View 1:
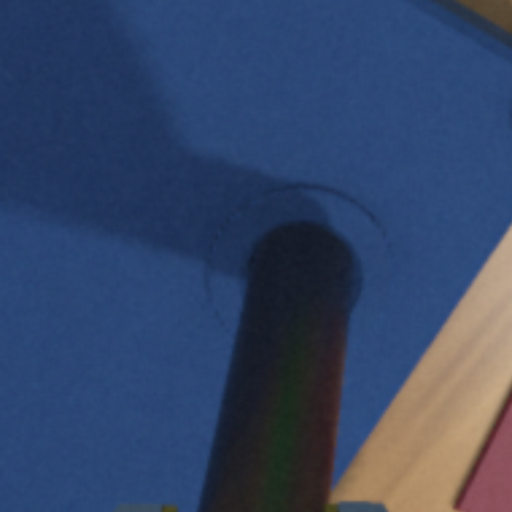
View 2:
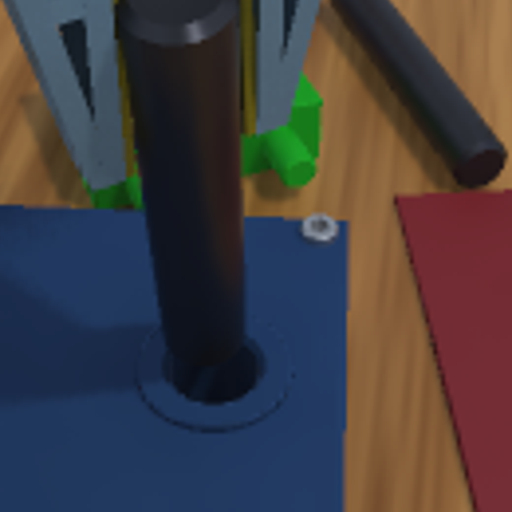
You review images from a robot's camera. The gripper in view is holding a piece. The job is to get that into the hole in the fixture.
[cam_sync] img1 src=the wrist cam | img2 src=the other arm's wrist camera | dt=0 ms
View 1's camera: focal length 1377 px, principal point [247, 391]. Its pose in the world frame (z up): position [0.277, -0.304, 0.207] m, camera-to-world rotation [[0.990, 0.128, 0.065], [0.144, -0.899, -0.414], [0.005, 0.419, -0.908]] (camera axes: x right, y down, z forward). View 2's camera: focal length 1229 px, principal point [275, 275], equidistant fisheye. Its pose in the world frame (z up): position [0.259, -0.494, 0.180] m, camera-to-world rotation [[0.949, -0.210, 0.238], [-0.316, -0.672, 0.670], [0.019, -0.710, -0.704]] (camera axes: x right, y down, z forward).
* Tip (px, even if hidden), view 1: [304, 263]
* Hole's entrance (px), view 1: [300, 279]
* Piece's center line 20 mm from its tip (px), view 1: [289, 351]
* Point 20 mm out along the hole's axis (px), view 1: [307, 335]
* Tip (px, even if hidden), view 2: [205, 332]
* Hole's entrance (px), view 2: [214, 364]
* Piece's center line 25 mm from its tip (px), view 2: [197, 252]
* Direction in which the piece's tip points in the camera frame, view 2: [-0.01, 0.51, 0.86]
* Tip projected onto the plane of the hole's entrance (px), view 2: [205, 348]
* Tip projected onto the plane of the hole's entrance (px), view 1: [302, 253]
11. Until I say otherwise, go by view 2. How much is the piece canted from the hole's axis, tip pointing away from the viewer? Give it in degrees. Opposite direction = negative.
14.8
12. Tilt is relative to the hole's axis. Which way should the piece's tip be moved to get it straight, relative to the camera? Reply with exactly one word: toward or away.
toward
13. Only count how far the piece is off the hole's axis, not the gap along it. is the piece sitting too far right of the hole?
no
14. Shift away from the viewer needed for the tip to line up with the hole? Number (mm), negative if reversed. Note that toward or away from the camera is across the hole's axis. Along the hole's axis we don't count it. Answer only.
-3.6
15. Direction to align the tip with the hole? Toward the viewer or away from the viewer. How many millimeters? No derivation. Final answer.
3.6 mm toward
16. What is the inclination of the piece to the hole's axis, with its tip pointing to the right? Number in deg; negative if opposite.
1.5
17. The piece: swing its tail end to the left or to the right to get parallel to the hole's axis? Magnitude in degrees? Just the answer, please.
1.5 degrees right
